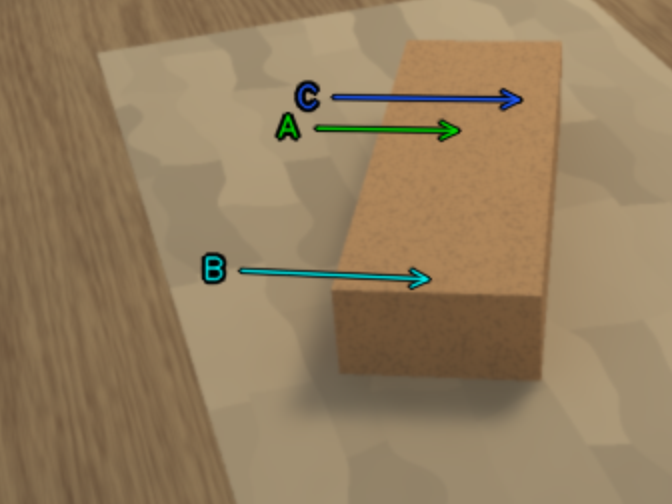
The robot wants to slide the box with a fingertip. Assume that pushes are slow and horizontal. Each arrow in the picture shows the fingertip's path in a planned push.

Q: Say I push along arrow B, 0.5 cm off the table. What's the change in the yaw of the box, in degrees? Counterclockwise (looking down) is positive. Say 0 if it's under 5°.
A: 15
